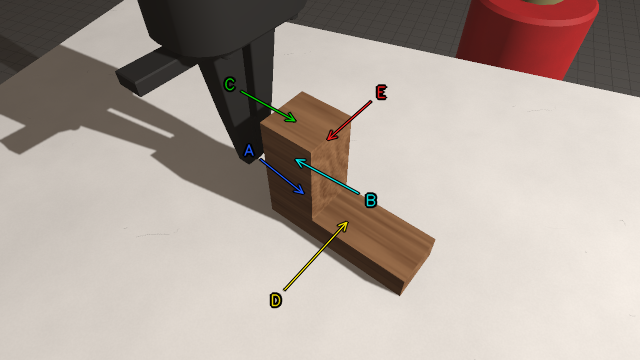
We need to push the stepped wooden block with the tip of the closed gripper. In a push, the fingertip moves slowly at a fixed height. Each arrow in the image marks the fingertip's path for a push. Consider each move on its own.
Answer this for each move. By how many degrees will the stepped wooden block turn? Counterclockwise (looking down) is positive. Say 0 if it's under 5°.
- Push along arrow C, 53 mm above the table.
0
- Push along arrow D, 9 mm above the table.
31
